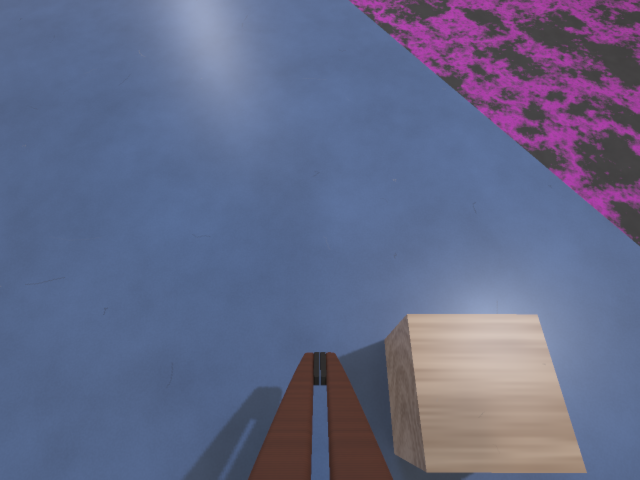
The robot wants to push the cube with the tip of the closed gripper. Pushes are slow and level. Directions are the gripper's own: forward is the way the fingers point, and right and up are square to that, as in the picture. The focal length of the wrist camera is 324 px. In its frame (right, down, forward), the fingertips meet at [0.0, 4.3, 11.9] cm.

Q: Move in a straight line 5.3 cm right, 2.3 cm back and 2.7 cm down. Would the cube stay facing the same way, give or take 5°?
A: No.

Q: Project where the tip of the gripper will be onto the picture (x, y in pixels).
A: [487, 473]

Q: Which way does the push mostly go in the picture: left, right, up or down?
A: right

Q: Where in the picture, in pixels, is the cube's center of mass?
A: [460, 389]
